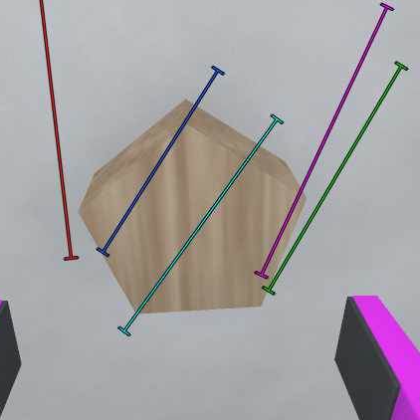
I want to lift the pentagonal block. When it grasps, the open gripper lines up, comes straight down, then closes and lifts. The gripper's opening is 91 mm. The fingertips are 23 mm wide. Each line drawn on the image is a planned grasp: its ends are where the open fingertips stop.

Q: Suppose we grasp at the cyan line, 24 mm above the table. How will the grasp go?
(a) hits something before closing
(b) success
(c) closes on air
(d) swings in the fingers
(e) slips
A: b
